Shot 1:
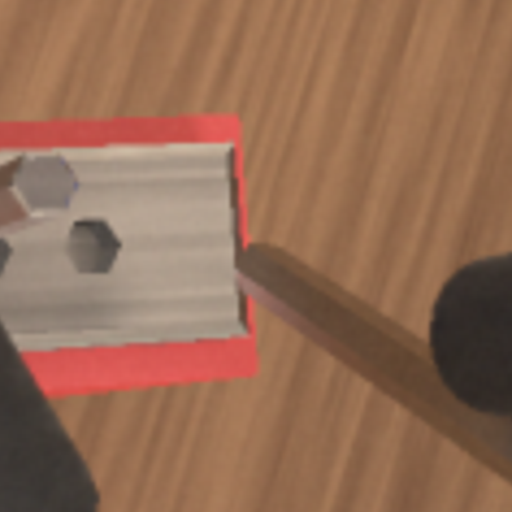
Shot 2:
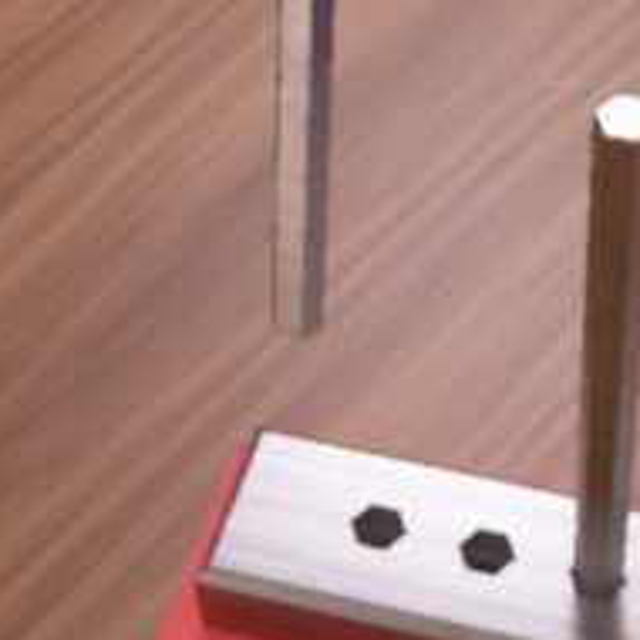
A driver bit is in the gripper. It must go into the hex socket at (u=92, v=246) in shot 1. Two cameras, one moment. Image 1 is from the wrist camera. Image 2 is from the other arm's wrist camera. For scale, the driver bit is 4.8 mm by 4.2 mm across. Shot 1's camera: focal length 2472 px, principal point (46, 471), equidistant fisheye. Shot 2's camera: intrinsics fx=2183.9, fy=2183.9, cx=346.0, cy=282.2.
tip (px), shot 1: (257, 267)
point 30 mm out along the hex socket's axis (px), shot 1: (199, 213)
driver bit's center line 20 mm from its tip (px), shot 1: (352, 331)
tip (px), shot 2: (297, 327)
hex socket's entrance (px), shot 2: (378, 527)
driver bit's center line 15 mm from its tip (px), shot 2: (301, 174)
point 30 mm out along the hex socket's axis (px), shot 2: (363, 320)
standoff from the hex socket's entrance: 22.1 mm
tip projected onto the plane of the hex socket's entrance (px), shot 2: (313, 475)
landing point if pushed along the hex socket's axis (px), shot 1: (174, 286)
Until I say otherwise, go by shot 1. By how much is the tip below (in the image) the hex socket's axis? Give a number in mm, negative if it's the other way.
5.4
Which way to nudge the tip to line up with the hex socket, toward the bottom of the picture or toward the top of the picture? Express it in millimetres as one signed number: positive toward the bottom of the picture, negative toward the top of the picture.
-5.4
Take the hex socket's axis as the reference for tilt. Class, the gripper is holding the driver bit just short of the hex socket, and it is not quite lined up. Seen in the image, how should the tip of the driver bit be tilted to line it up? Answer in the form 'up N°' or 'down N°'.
down 18.4°
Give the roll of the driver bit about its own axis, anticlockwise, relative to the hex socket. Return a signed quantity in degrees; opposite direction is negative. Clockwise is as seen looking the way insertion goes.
-4.6
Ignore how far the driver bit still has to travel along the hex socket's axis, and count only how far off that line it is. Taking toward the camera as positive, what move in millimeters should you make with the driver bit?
6.6 mm
